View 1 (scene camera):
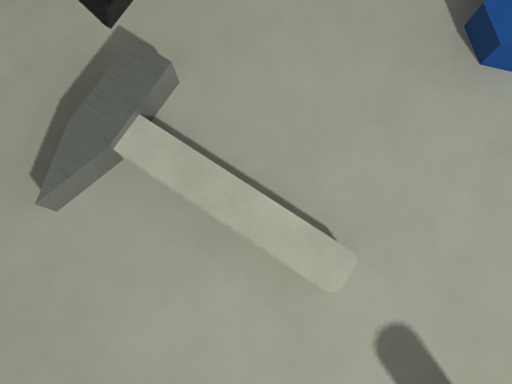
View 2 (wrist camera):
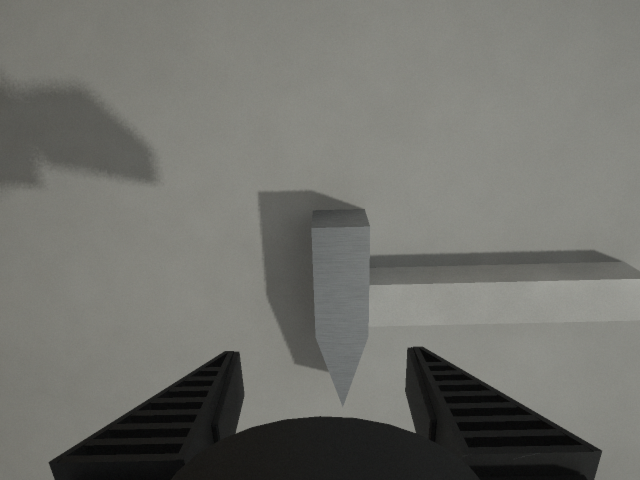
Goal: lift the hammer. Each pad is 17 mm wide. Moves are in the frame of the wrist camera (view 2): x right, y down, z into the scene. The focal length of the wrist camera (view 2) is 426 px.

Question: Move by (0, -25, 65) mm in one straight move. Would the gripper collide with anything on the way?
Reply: No

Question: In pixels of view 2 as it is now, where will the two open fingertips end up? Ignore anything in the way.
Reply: (268, 273) and (377, 270)

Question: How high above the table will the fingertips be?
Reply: 36 mm

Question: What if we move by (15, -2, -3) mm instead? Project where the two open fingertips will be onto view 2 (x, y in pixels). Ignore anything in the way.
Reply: (289, 371) and (457, 367)

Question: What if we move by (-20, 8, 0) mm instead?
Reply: (177, 397) and (340, 393)
